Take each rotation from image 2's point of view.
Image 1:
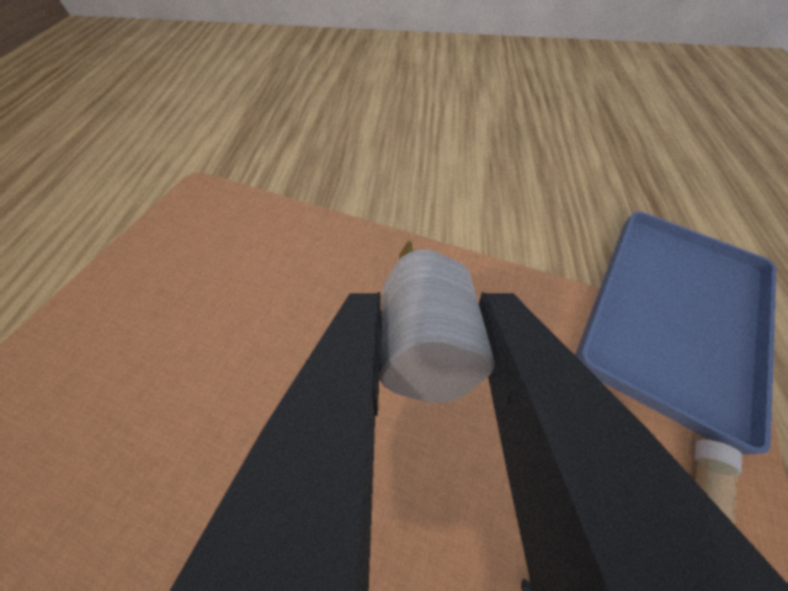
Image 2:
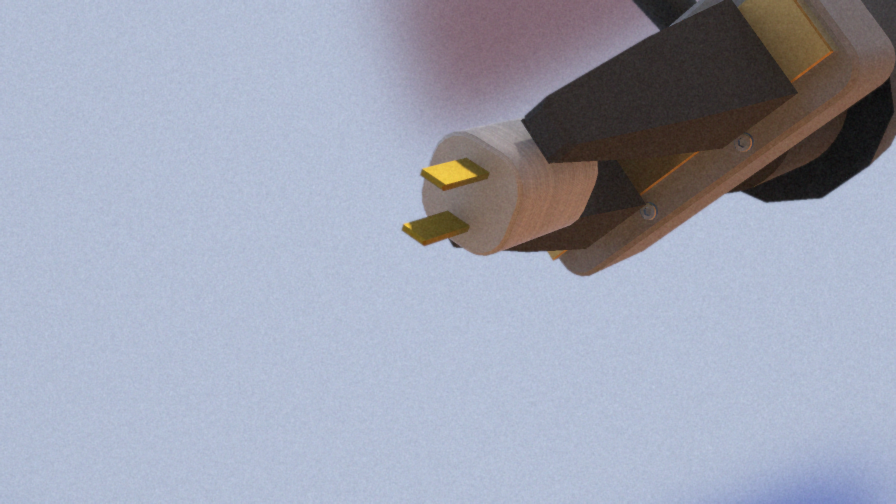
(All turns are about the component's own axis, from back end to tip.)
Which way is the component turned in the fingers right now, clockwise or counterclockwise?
counterclockwise
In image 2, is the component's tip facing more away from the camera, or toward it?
toward
